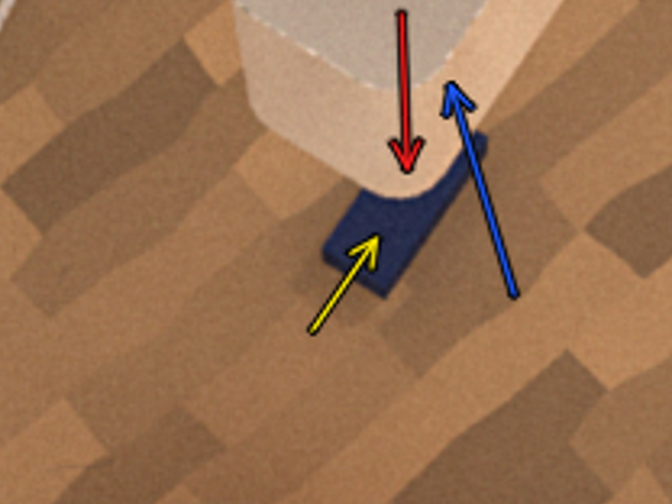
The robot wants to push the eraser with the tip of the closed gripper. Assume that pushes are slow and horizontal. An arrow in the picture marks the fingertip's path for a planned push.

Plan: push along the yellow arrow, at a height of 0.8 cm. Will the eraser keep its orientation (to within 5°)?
Yes.
